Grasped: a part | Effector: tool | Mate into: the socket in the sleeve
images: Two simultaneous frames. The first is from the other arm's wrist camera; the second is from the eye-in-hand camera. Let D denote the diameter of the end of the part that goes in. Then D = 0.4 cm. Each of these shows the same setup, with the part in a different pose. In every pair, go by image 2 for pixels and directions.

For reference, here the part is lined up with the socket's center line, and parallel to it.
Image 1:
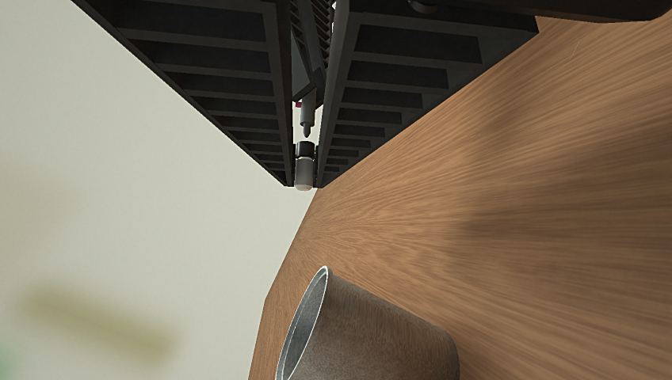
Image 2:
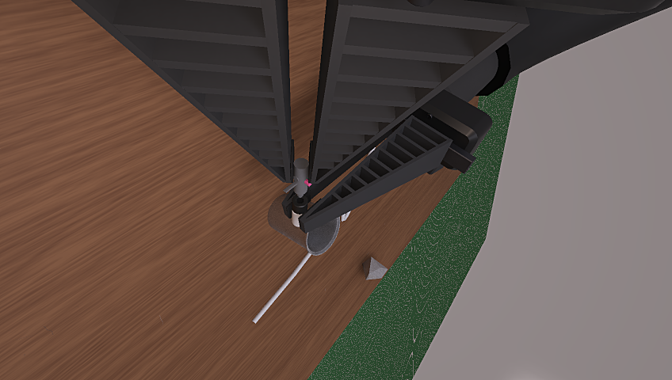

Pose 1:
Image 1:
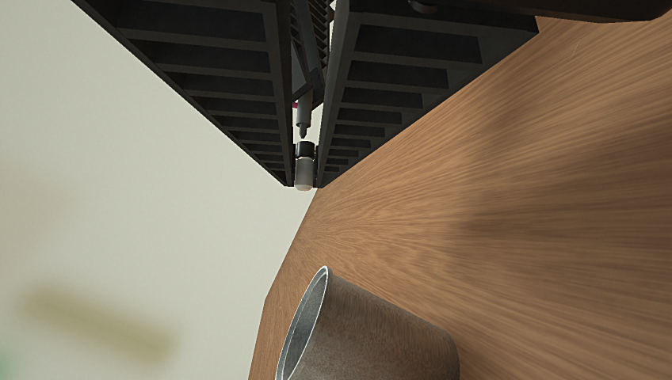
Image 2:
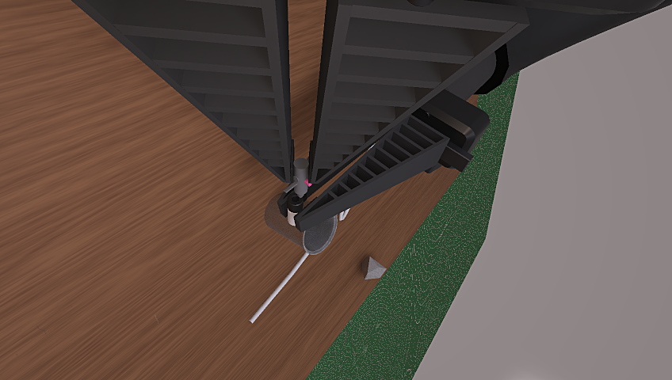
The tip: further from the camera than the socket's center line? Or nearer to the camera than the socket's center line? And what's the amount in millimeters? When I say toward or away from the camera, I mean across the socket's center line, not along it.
0.1 mm further
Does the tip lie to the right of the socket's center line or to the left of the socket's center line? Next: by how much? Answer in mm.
3.0 mm right
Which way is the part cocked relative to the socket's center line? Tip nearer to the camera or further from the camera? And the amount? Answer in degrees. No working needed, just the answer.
0 degrees
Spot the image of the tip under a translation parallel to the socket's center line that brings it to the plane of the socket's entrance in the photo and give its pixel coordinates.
[300, 198]
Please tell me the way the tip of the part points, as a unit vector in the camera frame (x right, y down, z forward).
[-0.10, 0.61, 0.79]
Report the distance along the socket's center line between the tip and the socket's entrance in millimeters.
2.1 mm

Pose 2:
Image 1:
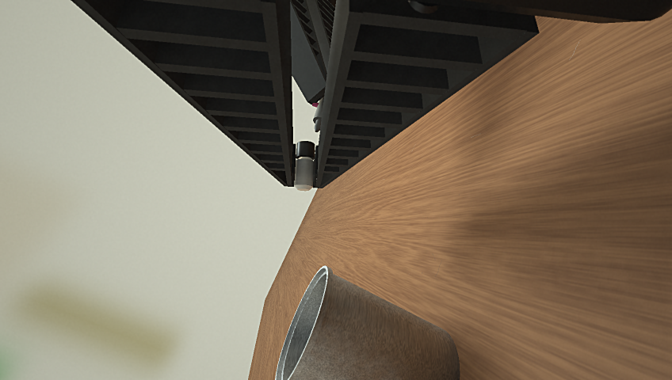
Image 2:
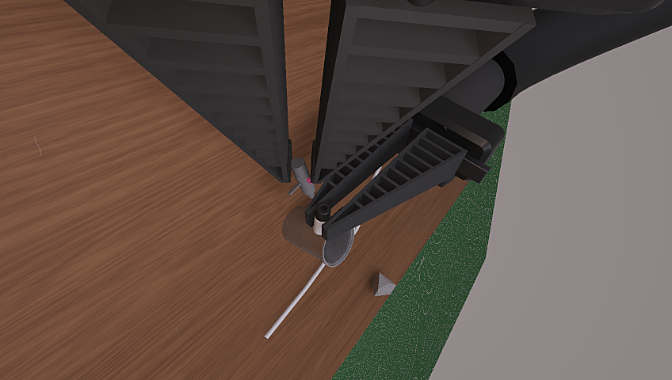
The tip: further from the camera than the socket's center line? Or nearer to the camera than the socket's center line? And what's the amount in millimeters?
0.8 mm nearer
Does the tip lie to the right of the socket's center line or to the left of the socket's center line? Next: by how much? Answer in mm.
7.6 mm left
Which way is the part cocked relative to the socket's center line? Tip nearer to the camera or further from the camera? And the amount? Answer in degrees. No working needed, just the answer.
3 degrees further
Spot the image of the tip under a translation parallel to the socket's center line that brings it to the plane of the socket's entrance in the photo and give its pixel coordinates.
[311, 207]
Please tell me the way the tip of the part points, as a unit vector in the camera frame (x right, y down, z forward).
[0.21, 0.63, 0.74]
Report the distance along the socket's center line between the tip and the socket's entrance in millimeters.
9.5 mm

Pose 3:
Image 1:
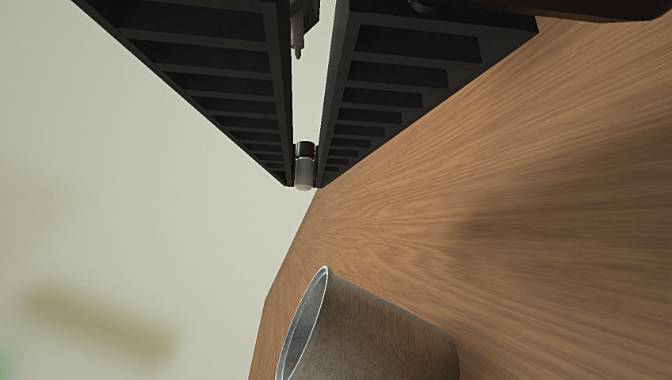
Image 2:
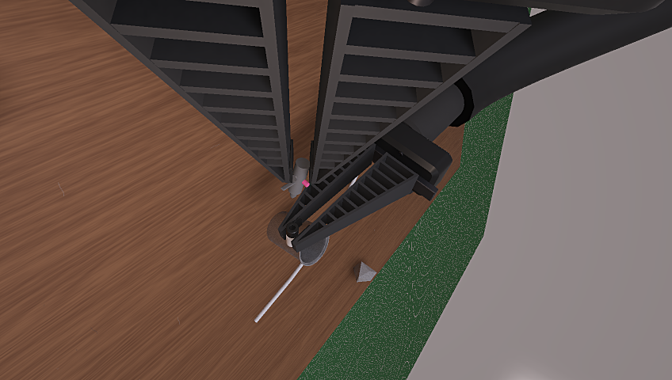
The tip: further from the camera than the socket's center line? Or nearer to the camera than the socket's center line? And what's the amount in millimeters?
10.2 mm nearer
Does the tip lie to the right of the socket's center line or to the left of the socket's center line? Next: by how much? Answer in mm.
0.0 mm
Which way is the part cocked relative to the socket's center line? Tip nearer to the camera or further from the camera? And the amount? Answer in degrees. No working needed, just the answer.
3 degrees nearer
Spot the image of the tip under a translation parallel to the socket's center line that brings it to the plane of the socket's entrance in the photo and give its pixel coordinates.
[292, 239]
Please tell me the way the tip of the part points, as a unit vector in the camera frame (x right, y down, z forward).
[-0.29, 0.62, 0.72]
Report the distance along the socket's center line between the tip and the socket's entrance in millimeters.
54.2 mm

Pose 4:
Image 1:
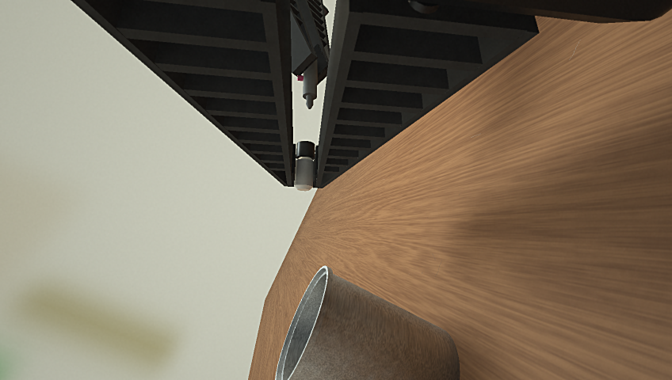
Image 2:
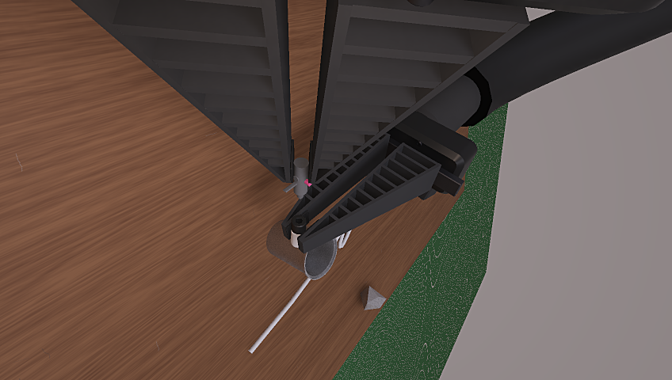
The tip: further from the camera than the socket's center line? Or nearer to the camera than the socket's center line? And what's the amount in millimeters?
1.2 mm further
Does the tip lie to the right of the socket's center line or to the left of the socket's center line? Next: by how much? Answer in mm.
0.1 mm right
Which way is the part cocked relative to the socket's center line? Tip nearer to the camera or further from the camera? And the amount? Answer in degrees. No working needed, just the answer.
3 degrees further
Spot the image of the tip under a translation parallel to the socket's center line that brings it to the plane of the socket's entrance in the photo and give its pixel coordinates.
[299, 219]
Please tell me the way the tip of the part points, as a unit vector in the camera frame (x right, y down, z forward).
[-0.11, 0.65, 0.75]
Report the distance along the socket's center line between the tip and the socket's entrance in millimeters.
19.8 mm
